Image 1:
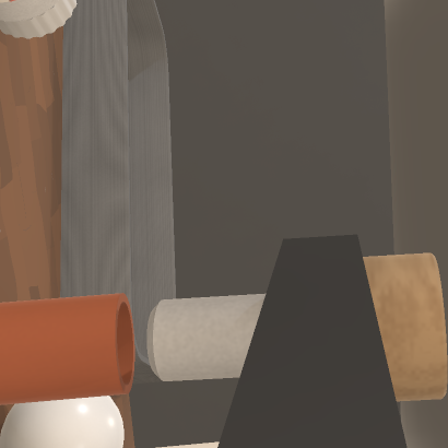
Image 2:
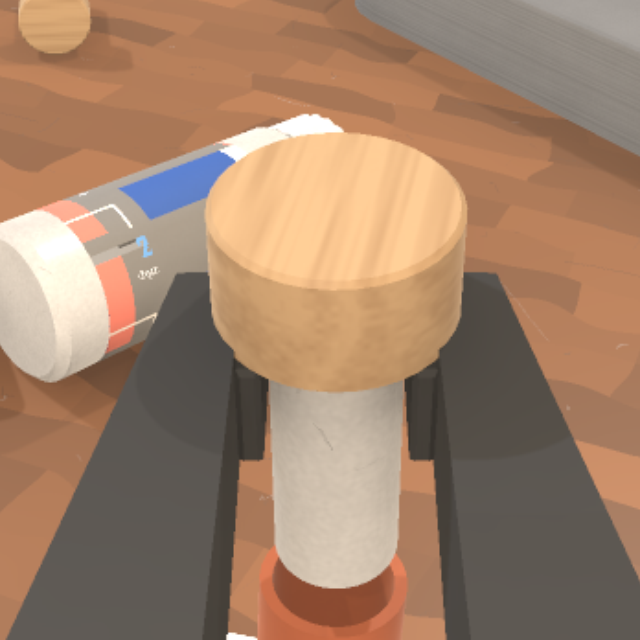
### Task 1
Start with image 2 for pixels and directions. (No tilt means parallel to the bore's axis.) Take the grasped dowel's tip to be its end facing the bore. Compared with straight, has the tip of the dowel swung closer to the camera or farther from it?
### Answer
farther
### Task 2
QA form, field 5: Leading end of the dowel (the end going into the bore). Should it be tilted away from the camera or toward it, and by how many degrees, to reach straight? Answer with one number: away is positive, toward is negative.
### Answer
-6°
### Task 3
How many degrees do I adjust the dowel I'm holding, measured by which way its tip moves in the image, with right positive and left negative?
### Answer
-3°
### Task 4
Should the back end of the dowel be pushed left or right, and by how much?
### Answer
Right, 3°
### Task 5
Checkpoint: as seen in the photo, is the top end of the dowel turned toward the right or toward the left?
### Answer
left
